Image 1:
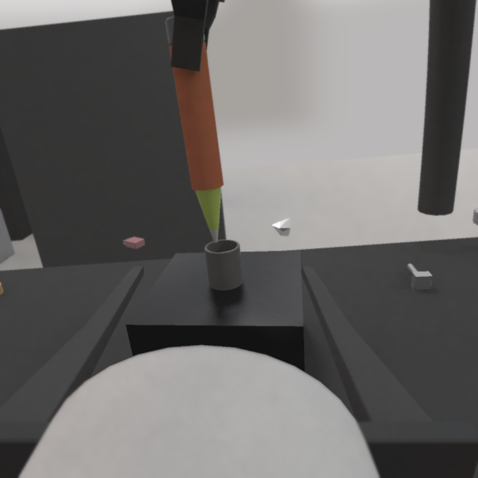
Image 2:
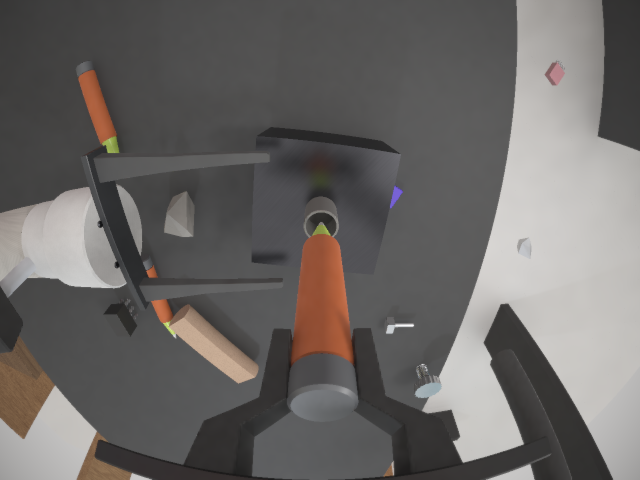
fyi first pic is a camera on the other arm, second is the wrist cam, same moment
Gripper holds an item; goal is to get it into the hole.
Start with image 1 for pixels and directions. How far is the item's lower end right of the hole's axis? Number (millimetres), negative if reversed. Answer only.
-3.5
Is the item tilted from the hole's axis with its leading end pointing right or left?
right
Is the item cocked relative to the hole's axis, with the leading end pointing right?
yes
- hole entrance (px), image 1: (222,245)
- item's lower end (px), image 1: (215,242)
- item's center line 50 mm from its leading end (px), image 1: (204,160)
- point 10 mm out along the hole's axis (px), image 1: (220,230)
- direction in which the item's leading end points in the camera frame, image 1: [0.11, 0.92, 0.36]
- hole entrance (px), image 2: (321,226)
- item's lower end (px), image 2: (321,223)
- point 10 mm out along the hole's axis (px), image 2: (321,233)
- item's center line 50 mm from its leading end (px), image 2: (321,266)
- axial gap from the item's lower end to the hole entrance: 2.8 mm
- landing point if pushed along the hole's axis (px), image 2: (321,221)
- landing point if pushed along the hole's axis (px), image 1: (216,246)
